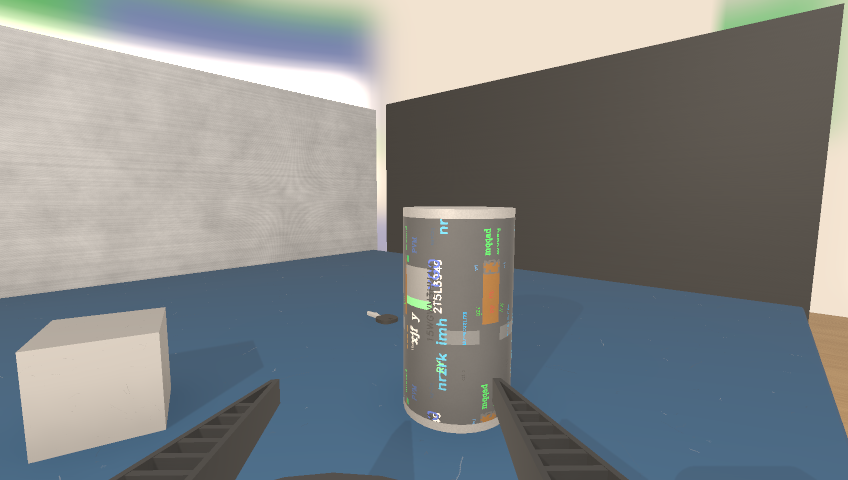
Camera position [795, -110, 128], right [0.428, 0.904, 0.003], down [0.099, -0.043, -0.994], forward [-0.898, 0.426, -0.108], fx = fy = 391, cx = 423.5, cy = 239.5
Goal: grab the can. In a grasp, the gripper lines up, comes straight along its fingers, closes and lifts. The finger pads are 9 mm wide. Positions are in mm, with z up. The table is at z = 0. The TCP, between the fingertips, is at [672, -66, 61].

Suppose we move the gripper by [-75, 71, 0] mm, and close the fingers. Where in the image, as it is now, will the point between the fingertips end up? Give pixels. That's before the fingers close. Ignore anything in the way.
[456, 310]

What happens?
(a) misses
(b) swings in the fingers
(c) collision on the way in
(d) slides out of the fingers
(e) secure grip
e
